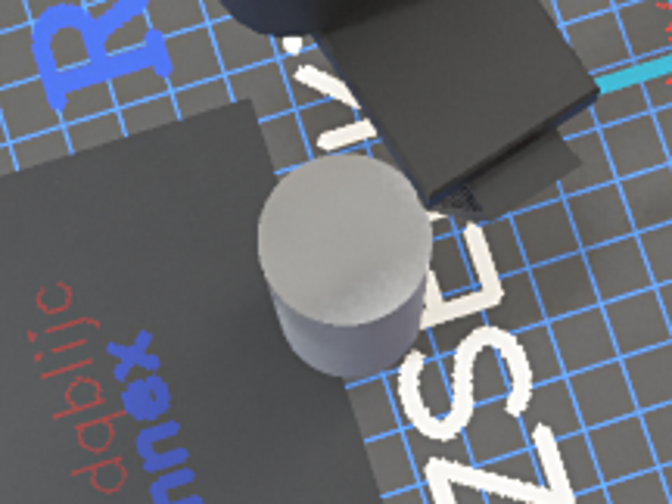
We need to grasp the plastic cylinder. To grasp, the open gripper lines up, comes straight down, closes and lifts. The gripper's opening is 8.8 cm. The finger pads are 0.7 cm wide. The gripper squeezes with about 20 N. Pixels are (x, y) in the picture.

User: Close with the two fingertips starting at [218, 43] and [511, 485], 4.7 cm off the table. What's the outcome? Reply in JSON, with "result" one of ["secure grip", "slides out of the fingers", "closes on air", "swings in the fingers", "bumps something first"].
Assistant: {"result": "secure grip"}
